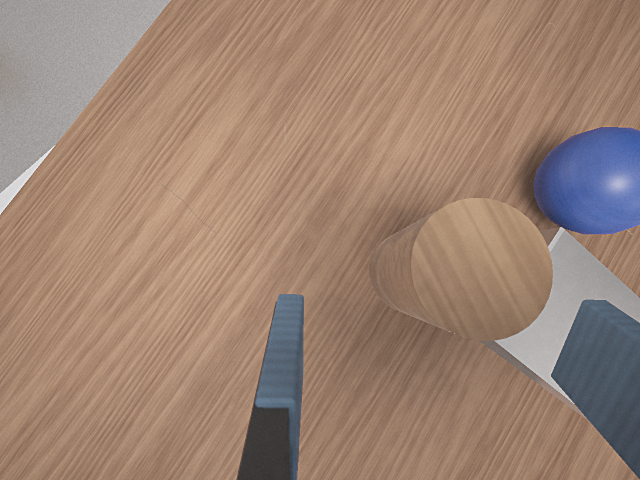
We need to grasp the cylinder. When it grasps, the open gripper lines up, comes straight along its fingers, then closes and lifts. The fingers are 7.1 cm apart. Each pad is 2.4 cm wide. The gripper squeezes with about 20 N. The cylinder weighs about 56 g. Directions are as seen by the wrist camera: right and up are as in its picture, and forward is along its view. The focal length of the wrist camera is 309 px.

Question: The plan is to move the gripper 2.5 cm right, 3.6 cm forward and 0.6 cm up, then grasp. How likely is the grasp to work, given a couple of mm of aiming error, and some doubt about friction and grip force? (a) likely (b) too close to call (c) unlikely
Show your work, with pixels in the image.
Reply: Open fingertips: (373, 291) and (555, 295)
Their height above the table: 3.8 cm
Way in: clear.
The fingers overlap it by 3.3 cm from their tips.
Width at the pads: 4.0 cm
Once gripped, the pads press on it head-on.
Weight: about 56 g
Center of mass: (436, 270)
The pads can hold that.
Answer: a

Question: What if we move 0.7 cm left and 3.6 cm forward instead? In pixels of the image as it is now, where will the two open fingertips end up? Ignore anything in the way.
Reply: (289, 306) and (472, 310)

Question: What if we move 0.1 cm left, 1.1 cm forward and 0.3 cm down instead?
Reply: (303, 335) and (534, 339)

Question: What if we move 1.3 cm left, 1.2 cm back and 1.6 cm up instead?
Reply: (245, 282) and (551, 288)

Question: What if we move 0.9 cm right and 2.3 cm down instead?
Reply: (338, 419) and (598, 423)
